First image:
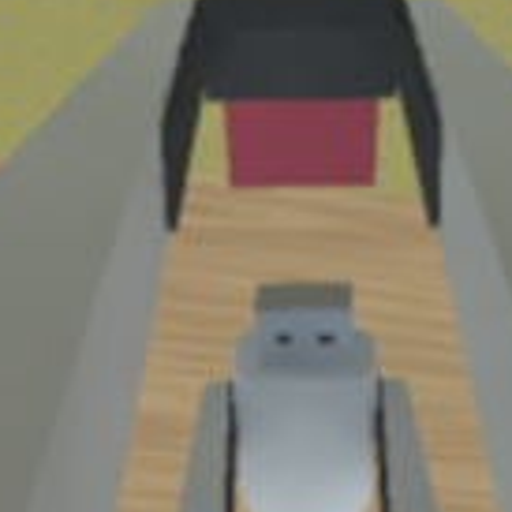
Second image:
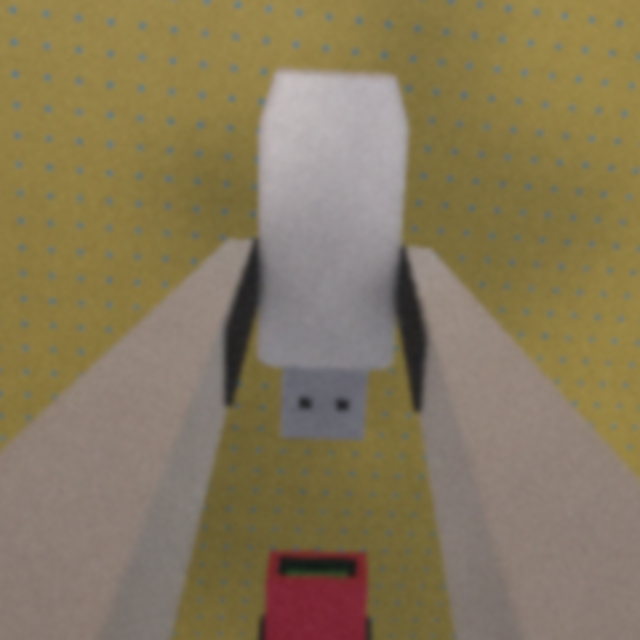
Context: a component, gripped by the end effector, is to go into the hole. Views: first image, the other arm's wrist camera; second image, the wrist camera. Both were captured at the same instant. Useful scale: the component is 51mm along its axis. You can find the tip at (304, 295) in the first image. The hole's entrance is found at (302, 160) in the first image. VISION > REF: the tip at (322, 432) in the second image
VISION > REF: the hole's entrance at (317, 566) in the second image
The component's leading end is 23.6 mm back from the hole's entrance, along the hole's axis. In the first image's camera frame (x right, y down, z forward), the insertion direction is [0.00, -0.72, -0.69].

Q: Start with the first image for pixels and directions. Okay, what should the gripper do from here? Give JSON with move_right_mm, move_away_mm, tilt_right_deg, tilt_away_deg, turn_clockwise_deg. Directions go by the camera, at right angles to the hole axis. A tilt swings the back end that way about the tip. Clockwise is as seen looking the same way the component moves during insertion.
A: {"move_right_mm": 0.0, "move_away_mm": 0.0, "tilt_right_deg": 0, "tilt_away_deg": 0, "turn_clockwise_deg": 0}
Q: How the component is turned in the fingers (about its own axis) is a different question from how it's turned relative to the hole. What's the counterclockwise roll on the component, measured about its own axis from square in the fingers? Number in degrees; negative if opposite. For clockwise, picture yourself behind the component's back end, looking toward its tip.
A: 0
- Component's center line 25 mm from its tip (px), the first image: (305, 411)
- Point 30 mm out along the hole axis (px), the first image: (304, 327)
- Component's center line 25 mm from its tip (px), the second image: (329, 269)
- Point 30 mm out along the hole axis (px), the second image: (324, 392)
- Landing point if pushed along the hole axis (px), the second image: (317, 566)
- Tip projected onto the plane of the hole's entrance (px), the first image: (302, 160)
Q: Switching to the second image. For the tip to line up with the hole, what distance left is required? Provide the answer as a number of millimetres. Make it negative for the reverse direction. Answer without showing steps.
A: 0
